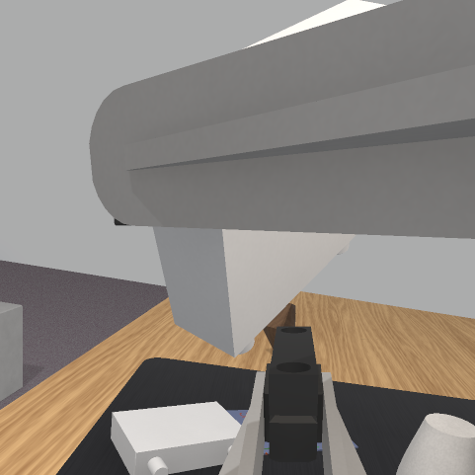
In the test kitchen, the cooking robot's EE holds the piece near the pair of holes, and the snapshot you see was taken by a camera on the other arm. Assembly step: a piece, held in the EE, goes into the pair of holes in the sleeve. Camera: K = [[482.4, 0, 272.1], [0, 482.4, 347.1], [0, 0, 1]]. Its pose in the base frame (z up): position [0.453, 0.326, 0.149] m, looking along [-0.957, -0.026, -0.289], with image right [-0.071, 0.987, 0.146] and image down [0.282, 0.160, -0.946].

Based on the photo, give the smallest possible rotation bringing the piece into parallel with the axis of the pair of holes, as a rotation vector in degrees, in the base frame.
[3, -34, -5]
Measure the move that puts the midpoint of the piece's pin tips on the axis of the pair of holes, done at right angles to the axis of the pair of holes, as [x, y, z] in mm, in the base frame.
[-17.3, 0.5, -0.5]
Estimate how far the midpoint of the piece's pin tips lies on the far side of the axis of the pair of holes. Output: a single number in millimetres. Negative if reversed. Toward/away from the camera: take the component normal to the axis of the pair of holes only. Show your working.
Leading end at (290, 290), pair of holes at (293, 346)
Gap along the axis ≈ 18.6 mm
Pushed straight in, it lands at (290, 362)
Its miss has a component of 16.7 px nearer to the camera
Scale that way ≈ 0.96 px/mm
Offset = 16.7 / 0.96 = 17.4 mm
=> -17.4
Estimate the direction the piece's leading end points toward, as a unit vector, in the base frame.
[-0.54, 0.09, -0.84]
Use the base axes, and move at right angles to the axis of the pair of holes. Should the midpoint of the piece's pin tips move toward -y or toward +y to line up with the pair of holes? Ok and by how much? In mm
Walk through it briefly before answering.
Move to the right ≈ 1.0 mm, along [-0.03, 0.99, 0.15]
Move further from the camera ≈ 17.3 mm, along [-1.00, -0.03, -0.04]
y: 1.0 × 0.99 + 17.3 × -0.03 = 0.5 mm
=> +y, 0.5 mm
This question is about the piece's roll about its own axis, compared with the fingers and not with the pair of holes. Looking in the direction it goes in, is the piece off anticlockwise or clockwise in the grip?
anticlockwise
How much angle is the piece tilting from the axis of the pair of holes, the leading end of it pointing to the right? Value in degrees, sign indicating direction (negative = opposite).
-1
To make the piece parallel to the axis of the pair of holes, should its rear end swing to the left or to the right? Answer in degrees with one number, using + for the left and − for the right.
1
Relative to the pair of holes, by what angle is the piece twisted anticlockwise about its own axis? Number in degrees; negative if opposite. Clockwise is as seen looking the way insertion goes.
-33
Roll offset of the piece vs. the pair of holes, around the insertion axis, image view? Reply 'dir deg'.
cw 33
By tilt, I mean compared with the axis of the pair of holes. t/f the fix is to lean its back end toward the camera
false
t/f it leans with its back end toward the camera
true
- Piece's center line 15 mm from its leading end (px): (291, 240)
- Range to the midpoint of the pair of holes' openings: 14.1 cm
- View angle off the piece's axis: 48°
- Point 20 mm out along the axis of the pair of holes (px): (294, 277)
